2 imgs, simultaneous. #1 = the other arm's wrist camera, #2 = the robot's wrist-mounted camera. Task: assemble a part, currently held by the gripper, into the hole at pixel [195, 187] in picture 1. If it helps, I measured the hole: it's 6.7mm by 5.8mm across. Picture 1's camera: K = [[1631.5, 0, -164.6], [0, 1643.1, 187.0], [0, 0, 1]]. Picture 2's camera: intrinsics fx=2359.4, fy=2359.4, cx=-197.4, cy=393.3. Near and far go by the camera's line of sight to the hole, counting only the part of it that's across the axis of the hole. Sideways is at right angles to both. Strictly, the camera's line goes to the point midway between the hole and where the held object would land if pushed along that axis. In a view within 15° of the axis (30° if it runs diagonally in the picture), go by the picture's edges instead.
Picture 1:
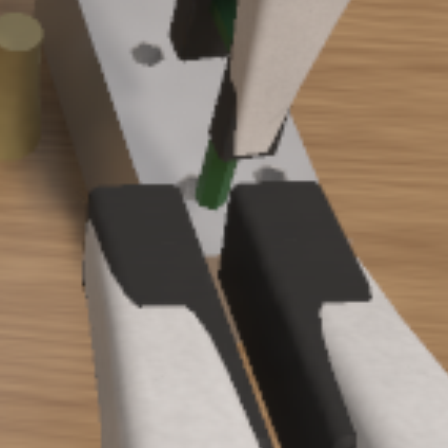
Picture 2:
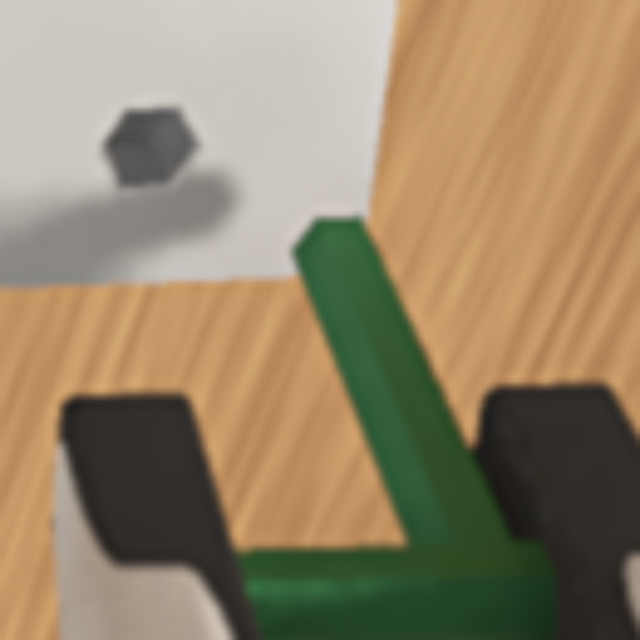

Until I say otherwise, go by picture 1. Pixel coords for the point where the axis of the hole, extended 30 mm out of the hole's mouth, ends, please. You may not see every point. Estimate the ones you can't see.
(226, 85)
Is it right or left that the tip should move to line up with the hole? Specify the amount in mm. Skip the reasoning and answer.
Left, 3 mm
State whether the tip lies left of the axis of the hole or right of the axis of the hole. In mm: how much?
Right, 3 mm
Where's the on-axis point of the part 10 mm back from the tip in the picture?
(219, 164)
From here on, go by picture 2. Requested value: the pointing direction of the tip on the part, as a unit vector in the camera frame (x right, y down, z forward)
[-0.02, -0.54, 0.84]
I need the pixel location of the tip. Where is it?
(333, 247)
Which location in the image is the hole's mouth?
(149, 150)
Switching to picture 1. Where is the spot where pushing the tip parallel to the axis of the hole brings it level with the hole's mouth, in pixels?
(199, 232)
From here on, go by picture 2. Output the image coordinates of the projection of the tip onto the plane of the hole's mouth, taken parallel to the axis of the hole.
(294, 175)
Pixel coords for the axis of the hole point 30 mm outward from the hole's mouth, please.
(248, 385)
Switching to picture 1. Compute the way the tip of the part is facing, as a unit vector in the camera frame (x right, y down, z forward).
[0.00, 0.64, 0.77]
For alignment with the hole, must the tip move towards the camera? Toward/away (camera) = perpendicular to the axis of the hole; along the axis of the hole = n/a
No
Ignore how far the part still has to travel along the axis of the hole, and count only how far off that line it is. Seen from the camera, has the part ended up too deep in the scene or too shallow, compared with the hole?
Too shallow
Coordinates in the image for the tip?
(209, 199)
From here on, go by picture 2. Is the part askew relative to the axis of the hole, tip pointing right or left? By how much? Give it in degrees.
Right, 2°
